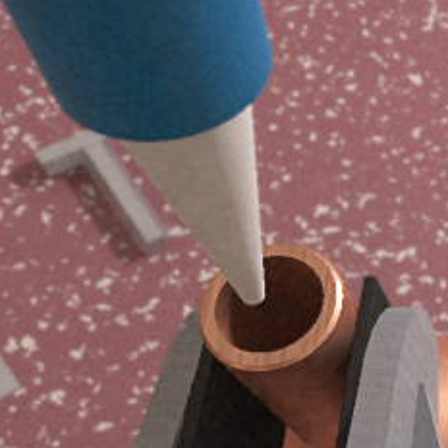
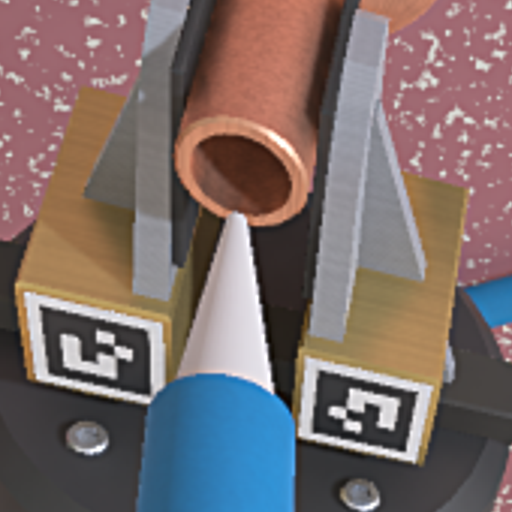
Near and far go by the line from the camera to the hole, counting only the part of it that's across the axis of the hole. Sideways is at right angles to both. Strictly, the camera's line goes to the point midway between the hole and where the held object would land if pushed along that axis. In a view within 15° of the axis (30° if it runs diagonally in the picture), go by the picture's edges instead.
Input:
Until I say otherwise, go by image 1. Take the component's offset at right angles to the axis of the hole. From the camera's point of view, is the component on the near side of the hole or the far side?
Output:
The near side.
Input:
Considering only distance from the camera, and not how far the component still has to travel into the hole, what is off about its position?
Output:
It is too close to the camera
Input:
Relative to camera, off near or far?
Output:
Near
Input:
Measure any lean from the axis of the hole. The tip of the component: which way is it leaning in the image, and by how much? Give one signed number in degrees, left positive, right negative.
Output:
9.0°
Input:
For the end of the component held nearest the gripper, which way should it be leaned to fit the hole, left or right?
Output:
left
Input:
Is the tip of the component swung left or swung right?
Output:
It's swung left.
